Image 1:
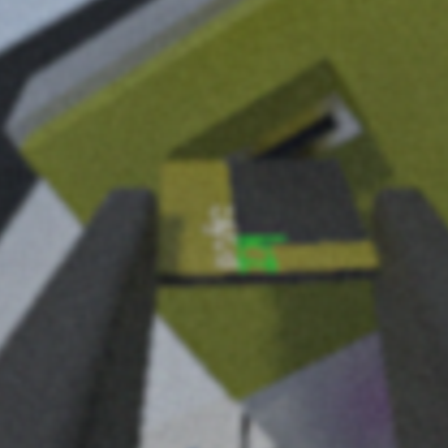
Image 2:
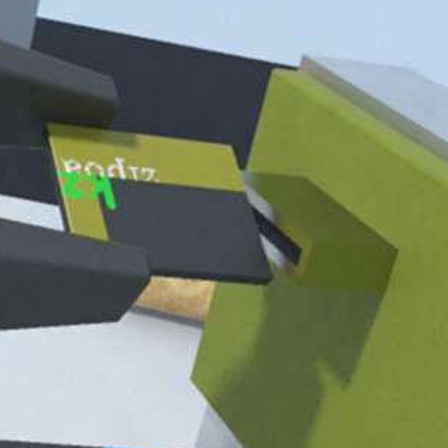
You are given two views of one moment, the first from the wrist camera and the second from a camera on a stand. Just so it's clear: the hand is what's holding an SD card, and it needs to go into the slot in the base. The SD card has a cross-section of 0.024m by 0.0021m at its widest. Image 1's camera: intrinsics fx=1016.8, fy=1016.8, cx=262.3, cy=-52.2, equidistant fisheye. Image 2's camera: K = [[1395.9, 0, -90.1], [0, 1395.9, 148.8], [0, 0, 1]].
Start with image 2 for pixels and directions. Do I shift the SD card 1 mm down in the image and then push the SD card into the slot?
No. Swing the SD card's back end 6 deg away from the camera, pivoting on its leading end. Twist it 33 deg counterclockwise, as seen from its back end. Then make that move, and slide it straight in.
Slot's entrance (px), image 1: (260, 163)
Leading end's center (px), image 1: (250, 167)
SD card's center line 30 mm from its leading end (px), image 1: (268, 269)
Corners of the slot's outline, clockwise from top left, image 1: (181, 198), (330, 111), (341, 126), (192, 213)
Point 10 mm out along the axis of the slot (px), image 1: (261, 198)
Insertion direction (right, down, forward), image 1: [-0.02, -0.26, 0.97]
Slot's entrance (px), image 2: (262, 224)
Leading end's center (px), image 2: (249, 213)
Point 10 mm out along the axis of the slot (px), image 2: (201, 218)
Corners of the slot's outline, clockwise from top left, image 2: (230, 185), (302, 249), (297, 267), (226, 202)
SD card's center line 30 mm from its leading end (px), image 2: (71, 195)
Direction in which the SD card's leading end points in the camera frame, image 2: [0.93, 0.10, 0.35]
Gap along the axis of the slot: 2 mm
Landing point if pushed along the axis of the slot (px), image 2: (261, 215)
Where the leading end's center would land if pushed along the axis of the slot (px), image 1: (250, 160)
